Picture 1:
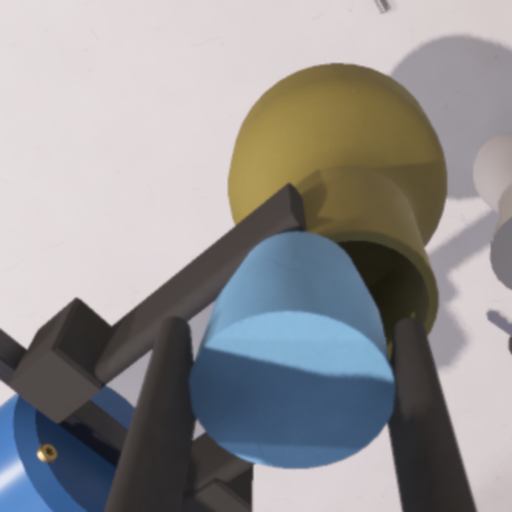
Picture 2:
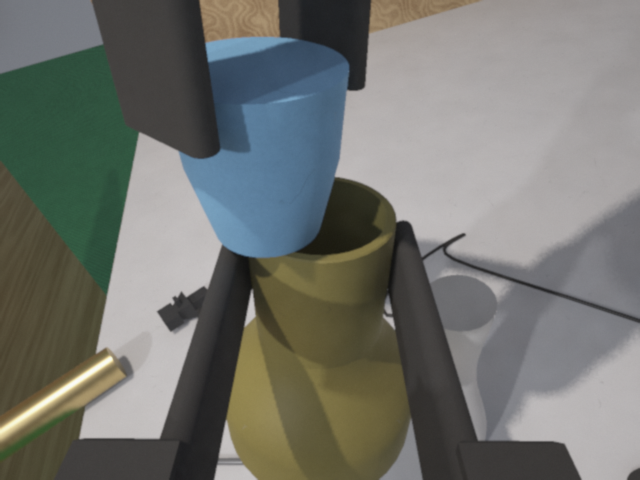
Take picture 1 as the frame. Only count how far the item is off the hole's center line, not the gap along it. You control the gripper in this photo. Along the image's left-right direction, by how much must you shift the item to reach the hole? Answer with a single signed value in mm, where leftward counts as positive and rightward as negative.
-11.4 mm
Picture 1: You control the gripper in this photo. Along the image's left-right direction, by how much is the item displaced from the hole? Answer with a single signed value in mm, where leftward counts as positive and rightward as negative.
+11.4 mm
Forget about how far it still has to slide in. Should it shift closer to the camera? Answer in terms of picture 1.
No
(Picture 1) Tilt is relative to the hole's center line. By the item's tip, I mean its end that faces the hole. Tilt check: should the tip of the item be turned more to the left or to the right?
left
